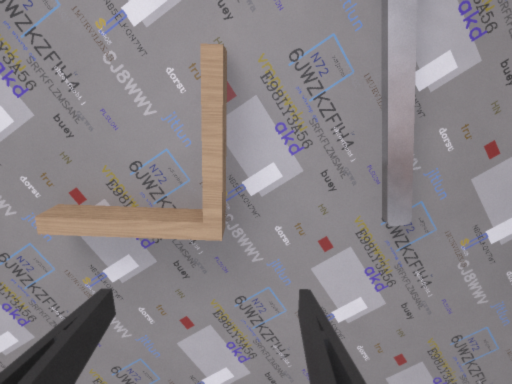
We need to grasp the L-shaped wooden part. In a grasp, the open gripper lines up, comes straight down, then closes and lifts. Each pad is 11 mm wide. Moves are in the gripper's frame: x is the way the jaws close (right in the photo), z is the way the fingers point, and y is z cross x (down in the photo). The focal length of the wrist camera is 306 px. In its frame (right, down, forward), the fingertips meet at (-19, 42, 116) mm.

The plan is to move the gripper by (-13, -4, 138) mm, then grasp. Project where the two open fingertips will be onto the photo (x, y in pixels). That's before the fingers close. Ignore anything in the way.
(173, 187) and (260, 188)

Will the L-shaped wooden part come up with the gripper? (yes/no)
yes
